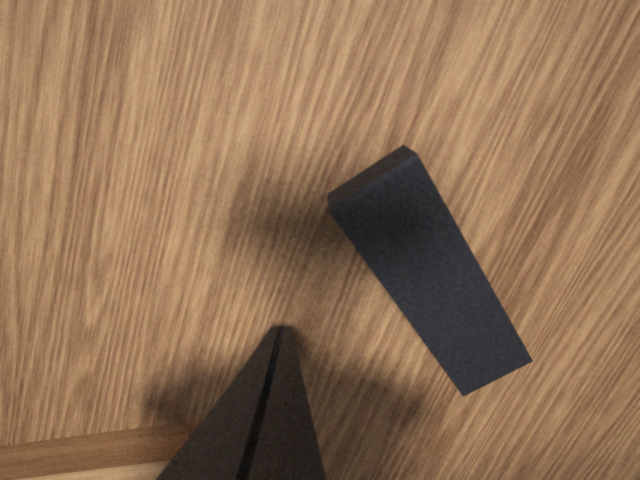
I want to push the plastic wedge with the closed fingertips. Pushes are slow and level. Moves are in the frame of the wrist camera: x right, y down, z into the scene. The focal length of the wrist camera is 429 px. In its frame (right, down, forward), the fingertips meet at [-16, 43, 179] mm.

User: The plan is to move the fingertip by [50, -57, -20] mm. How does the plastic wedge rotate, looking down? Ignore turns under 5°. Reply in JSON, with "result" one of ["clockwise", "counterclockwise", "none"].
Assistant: {"result": "clockwise"}
